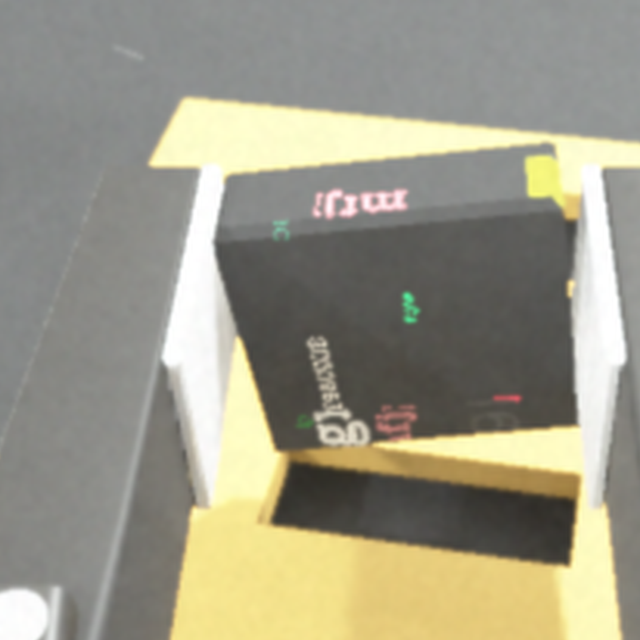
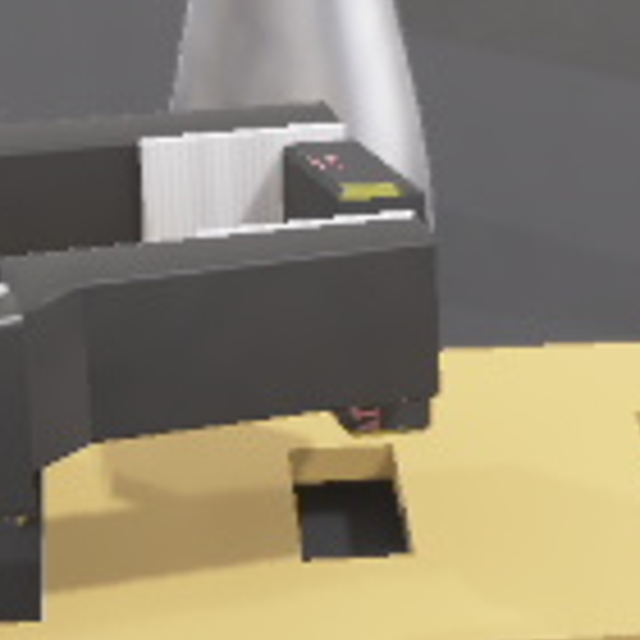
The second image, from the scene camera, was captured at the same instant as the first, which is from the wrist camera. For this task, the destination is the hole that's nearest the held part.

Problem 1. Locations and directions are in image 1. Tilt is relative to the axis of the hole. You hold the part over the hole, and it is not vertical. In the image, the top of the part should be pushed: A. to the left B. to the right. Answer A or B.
B
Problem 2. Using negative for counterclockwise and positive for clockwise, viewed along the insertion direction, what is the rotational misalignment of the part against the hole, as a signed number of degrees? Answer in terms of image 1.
-10°
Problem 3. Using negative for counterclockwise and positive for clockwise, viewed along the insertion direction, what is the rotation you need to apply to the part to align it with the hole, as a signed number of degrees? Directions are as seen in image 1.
+10°
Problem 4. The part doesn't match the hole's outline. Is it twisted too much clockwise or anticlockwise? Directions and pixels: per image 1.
anticlockwise
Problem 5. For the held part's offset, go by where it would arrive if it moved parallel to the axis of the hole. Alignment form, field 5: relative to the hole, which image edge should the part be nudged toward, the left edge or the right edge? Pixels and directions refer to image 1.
Left edge
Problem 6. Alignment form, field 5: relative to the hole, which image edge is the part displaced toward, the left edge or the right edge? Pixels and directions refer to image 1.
Right edge
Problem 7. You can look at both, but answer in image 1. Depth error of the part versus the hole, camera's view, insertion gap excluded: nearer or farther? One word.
farther
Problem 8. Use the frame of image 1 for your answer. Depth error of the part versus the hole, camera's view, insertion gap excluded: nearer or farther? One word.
farther
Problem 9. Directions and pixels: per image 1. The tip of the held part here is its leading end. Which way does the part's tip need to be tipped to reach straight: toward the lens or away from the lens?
Away from the lens, by 2°.
